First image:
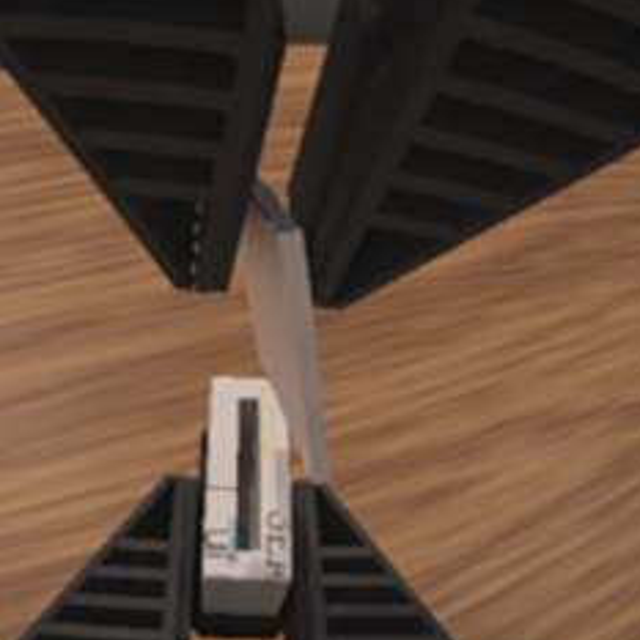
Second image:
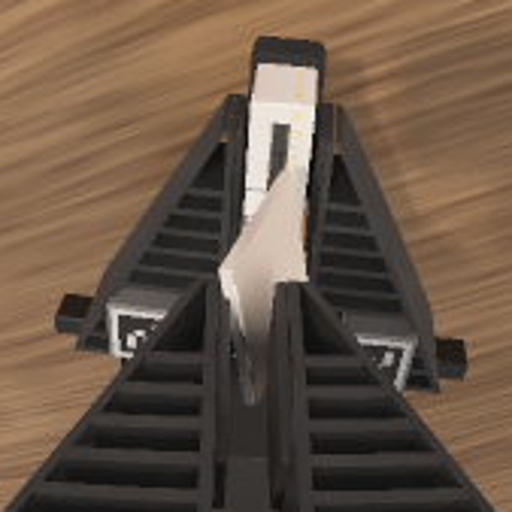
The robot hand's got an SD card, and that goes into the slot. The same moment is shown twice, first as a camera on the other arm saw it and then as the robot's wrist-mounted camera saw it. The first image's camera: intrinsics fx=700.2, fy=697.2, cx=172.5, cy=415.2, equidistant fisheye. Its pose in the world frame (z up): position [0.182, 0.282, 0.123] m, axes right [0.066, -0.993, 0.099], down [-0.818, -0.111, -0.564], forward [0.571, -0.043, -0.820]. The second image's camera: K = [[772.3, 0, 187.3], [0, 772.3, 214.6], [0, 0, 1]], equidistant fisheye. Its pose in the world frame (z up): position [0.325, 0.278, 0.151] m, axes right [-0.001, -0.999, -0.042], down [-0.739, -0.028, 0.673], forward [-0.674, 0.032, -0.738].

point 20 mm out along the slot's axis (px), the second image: (266, 251)
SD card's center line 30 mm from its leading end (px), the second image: (243, 333)
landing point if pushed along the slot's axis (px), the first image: (280, 473)
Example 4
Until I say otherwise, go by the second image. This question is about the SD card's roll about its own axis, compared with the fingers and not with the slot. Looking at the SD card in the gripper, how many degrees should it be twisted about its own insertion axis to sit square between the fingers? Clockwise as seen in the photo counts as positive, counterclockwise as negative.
12°
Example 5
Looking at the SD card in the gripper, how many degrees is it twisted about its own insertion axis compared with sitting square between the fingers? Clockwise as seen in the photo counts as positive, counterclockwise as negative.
-12°
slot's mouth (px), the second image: (276, 178)
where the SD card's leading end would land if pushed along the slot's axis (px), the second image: (300, 183)
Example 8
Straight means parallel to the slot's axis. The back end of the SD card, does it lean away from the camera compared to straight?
No
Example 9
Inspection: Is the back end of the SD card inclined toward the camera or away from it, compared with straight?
The back end is inclined 11° toward the camera.
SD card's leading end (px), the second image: (295, 233)
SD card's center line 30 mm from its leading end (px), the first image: (256, 198)
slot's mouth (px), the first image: (248, 469)
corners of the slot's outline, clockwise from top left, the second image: (271, 122), (290, 124), (280, 229), (263, 227)
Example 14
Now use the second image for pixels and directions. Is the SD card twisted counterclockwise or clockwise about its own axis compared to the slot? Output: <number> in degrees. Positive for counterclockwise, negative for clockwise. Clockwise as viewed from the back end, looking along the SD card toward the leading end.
+14
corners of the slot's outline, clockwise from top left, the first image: (237, 397), (260, 398), (260, 550), (234, 549)
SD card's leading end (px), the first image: (292, 416)
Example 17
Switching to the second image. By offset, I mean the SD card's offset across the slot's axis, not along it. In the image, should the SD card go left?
Yes
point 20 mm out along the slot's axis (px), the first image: (259, 380)
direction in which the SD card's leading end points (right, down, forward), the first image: [0.22, 0.72, 0.66]
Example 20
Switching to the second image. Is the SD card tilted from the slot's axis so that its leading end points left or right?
right
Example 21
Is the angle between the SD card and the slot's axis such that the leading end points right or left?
right
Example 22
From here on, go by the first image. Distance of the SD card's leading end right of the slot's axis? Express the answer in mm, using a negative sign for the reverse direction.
+4.6
